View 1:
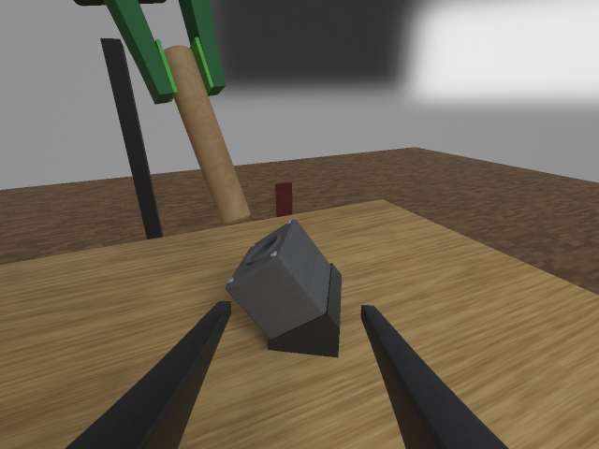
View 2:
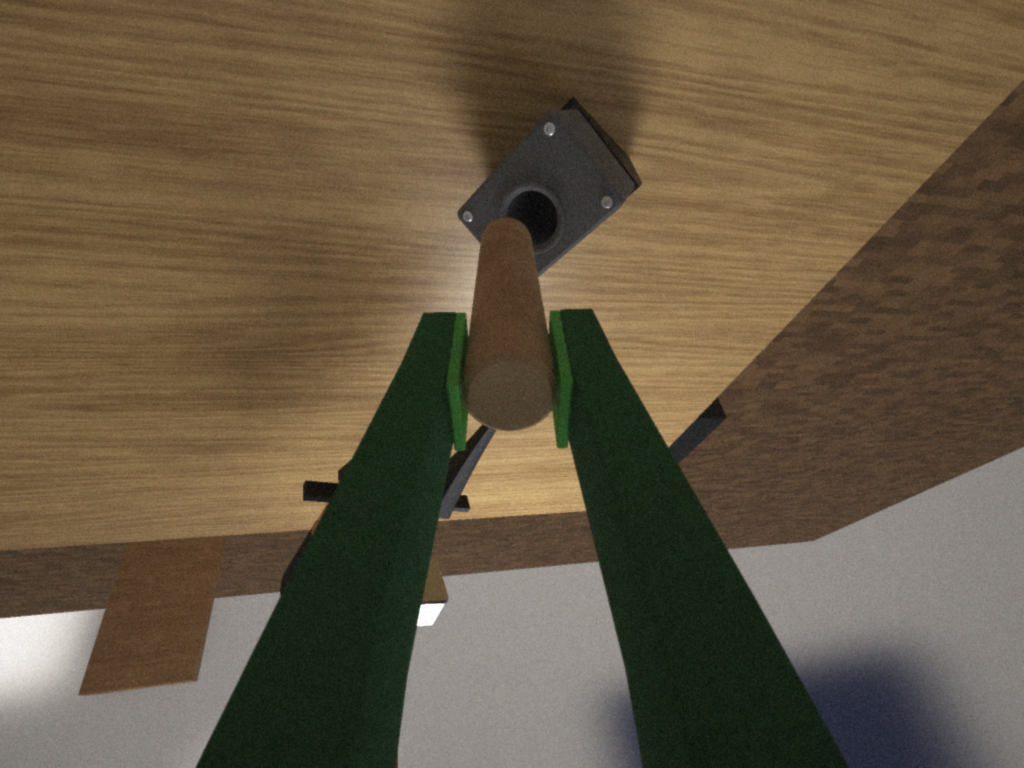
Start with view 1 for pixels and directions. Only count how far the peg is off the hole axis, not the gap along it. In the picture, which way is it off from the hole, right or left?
left
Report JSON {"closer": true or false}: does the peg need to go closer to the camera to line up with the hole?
{"closer": false}
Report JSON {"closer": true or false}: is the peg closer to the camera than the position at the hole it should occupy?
{"closer": true}
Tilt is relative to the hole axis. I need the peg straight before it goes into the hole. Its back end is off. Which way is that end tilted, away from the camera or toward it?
Away from the camera.
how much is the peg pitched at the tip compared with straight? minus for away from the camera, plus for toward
+3.1°
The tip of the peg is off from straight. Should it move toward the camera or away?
away
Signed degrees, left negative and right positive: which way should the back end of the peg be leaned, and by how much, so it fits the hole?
-19.0°
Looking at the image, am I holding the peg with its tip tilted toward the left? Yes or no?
Yes
